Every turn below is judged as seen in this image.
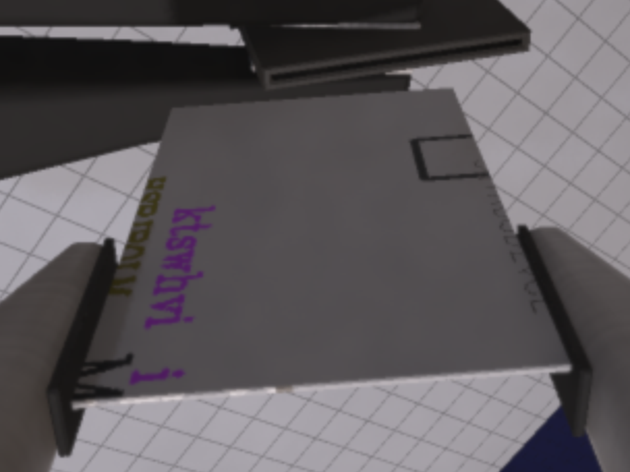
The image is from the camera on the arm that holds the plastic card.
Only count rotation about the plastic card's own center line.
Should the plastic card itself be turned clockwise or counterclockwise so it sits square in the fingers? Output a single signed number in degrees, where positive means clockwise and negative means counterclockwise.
2.7

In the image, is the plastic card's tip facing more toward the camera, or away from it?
Away

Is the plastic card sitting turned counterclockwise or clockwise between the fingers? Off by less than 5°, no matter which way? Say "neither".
neither
